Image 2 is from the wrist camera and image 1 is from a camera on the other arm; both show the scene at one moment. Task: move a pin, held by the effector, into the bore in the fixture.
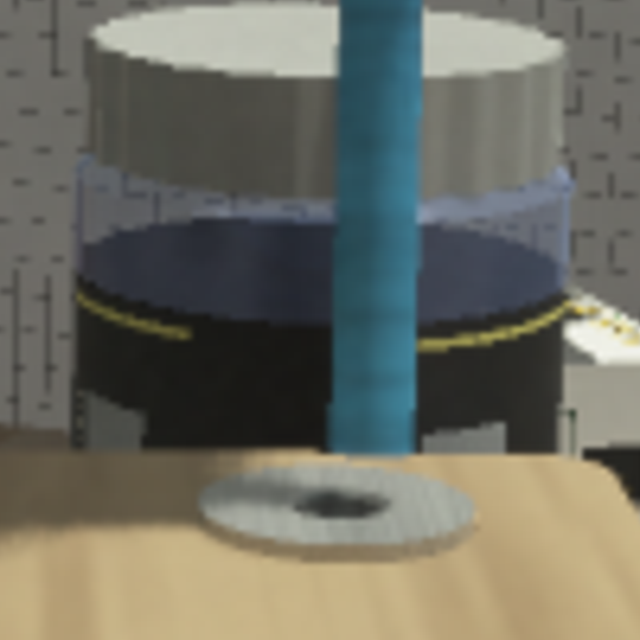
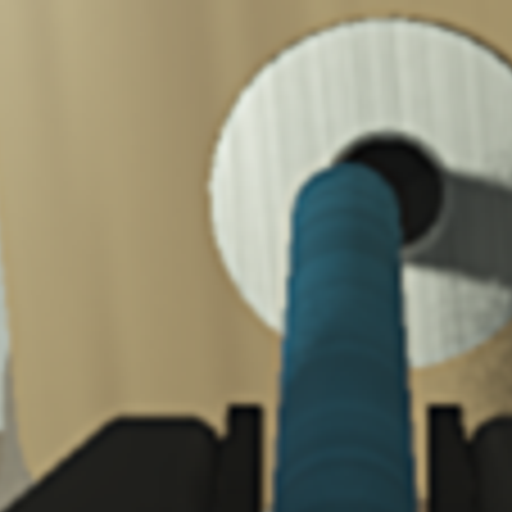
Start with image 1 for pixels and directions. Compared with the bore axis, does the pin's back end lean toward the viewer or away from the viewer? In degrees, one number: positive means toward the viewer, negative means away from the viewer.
-5
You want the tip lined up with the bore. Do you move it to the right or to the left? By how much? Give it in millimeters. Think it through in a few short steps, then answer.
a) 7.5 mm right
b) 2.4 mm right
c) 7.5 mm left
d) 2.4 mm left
Tip at [371, 450], bore at [337, 503]
Gap along the axis ≈ 3.9 mm
Pushed straight in, it lands at [369, 502]
Its miss has a component of 32.8 px to the right
Scale that way ≈ 13.87 px/mm
Offset = 32.8 / 13.87 = 2.4 mm
So: d
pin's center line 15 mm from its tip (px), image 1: [376, 243]
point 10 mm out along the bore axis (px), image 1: [341, 368]
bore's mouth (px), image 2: [387, 195]
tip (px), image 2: [344, 216]
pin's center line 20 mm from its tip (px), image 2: [344, 325]
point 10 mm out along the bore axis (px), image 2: [388, 227]
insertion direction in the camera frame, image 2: [0.01, -0.05, 1.00]
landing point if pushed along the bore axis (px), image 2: [345, 204]
